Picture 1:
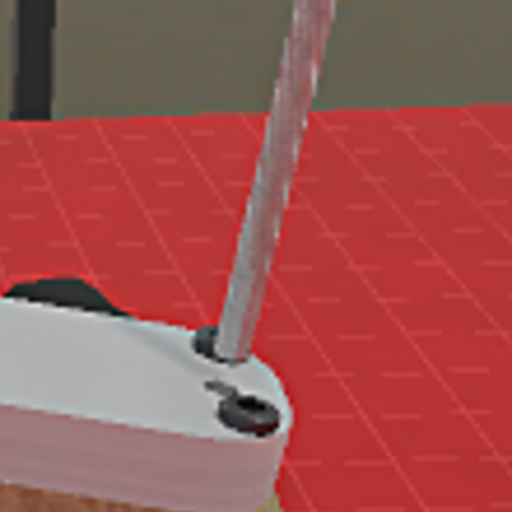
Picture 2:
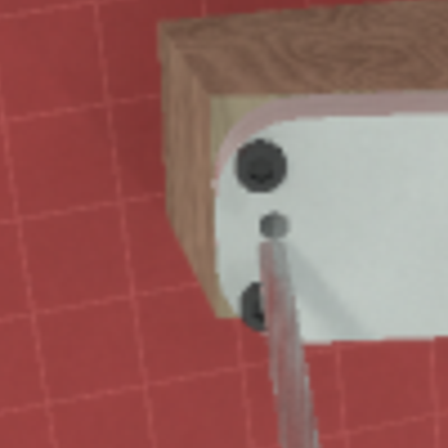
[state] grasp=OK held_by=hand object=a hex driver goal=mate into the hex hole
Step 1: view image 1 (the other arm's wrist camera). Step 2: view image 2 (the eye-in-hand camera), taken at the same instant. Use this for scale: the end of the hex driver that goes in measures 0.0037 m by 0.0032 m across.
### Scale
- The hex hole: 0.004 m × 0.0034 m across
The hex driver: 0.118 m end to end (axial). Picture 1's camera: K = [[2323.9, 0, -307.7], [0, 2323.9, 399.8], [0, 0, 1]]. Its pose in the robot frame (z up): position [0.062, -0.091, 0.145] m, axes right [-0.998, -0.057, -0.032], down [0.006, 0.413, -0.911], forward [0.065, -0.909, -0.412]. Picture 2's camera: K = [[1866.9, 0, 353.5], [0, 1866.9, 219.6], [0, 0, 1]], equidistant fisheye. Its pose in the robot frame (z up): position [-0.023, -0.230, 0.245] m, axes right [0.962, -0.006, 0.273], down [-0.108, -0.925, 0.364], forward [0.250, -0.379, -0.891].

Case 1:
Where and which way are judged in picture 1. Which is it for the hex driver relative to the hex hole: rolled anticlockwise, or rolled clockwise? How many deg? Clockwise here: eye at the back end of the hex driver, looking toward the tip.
Hard to tell from this view: probably between 6 degrees clockwise and 31 degrees anticlockwise. I'd look again from closer, or from another side.
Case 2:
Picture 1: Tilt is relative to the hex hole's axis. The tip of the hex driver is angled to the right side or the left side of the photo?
It is angled to the right side.
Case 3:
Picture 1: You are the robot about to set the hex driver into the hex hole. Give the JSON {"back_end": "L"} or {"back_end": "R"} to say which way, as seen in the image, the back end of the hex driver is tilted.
{"back_end": "L"}
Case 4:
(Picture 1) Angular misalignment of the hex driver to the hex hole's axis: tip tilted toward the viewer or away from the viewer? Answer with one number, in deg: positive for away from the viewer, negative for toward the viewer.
-3
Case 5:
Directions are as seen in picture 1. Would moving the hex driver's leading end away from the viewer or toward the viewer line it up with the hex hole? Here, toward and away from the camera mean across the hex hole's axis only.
Toward
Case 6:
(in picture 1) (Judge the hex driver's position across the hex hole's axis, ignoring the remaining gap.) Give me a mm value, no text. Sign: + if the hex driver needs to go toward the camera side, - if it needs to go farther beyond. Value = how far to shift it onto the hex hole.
2
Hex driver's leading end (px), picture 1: (230, 356)
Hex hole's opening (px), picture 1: (220, 388)
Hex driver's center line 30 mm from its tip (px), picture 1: (297, 77)
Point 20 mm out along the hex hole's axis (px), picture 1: (270, 209)
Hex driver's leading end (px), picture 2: (271, 250)
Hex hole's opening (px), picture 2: (274, 226)
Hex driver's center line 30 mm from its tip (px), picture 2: (290, 379)
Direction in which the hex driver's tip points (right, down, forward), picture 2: [-0.11, -0.43, 0.90]
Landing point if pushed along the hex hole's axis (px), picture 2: (270, 240)
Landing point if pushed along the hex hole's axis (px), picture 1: (223, 381)
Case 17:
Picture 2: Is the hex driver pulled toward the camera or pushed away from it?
pushed
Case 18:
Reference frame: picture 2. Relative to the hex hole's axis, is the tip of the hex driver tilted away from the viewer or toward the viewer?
Toward
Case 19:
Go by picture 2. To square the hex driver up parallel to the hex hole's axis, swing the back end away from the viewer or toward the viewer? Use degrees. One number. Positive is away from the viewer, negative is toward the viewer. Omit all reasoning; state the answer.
-3
